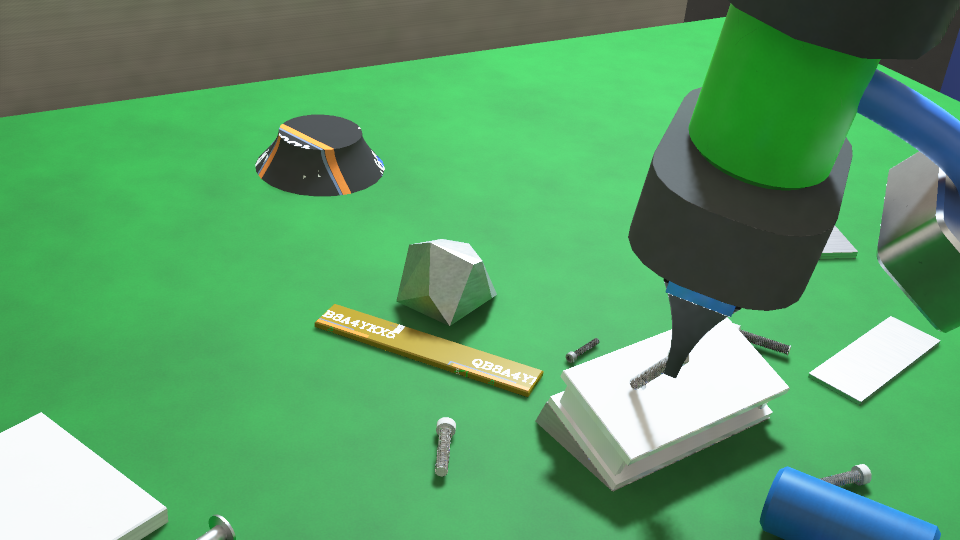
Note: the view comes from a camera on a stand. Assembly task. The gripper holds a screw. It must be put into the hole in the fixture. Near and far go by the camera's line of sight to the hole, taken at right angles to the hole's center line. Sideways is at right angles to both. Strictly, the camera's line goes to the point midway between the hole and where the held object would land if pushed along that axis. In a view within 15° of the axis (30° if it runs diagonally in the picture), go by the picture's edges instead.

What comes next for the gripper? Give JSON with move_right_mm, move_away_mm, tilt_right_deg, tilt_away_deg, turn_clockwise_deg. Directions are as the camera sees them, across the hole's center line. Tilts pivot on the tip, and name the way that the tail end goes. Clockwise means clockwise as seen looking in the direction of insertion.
{"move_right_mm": 1.8, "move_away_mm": 3.2, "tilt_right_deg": -21, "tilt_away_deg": -1, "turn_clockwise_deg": 0}
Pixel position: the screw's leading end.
(633, 384)
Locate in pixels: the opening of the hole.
(638, 384)
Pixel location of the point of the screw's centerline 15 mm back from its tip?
(658, 368)
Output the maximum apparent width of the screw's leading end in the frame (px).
13 px
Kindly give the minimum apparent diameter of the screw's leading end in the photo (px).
8 px
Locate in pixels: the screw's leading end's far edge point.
(635, 380)
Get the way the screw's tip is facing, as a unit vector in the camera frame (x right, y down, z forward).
[-0.55, 0.47, 0.69]
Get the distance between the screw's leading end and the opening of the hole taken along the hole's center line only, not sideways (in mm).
2.0 mm
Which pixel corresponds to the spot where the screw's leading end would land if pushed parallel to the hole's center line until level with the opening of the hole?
(632, 387)
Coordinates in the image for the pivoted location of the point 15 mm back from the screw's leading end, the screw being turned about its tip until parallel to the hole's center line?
(647, 360)
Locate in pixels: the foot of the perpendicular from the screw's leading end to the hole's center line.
(640, 381)
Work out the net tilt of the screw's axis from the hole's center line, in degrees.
21 degrees
